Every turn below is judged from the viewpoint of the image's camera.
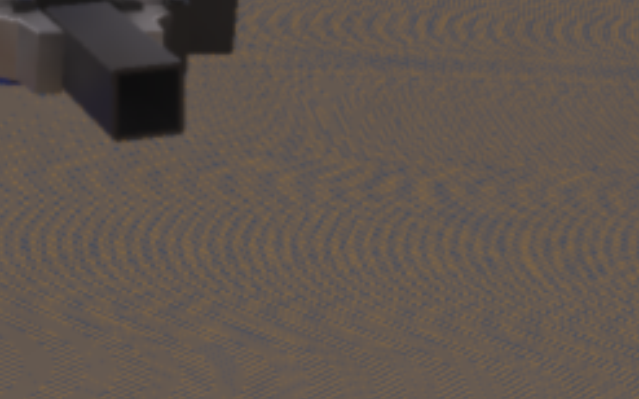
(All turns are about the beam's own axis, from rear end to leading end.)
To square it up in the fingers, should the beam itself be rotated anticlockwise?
no

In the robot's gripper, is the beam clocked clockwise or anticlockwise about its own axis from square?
anticlockwise
